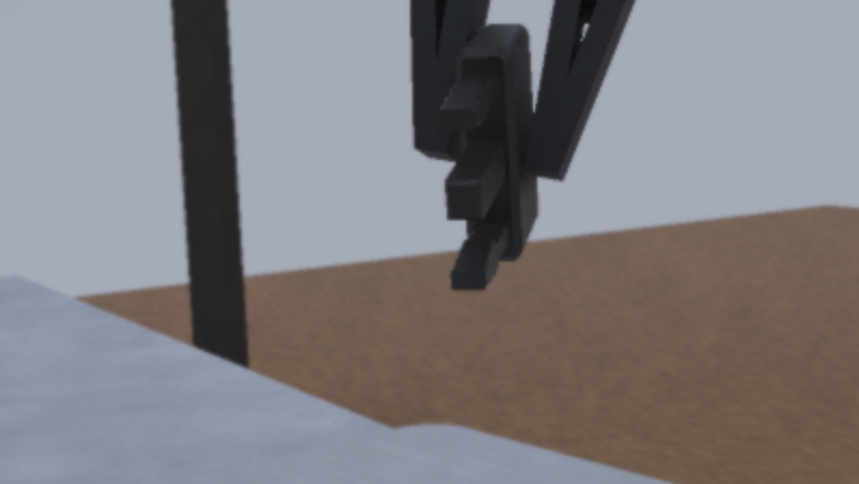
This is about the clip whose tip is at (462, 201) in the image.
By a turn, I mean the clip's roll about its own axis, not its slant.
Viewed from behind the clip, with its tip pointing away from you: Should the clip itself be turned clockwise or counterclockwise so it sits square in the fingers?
Counterclockwise
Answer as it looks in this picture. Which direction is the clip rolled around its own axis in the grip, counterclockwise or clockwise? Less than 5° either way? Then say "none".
Counterclockwise
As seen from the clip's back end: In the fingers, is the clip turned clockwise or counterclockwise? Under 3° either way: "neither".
Clockwise
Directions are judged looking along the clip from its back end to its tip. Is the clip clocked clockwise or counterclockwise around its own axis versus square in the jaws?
Clockwise
